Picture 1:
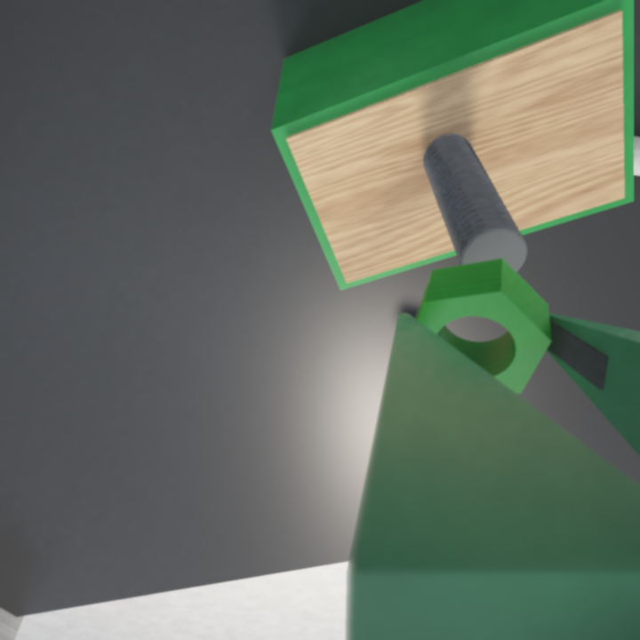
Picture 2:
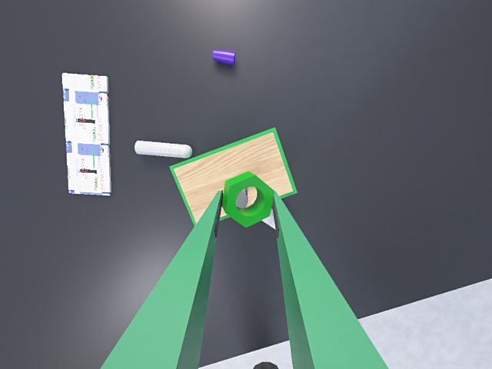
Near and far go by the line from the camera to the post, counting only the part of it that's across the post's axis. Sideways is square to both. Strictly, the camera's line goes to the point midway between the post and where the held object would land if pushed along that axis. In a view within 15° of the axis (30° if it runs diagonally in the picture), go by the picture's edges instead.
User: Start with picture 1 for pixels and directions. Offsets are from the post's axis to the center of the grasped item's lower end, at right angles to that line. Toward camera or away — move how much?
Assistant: 4.1 mm toward the camera.
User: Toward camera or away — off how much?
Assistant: 4.1 mm away from the camera.
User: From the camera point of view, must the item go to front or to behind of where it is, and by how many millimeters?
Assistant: To front, 4.1 mm
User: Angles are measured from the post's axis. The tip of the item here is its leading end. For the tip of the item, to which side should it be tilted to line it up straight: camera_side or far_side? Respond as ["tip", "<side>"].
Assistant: ["tip", "camera_side"]
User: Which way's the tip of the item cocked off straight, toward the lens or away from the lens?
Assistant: Away
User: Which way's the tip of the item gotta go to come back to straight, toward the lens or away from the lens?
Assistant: Toward
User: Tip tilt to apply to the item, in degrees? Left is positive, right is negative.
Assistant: +13°
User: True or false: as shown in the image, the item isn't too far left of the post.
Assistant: False
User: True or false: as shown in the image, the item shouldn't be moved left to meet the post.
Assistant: True
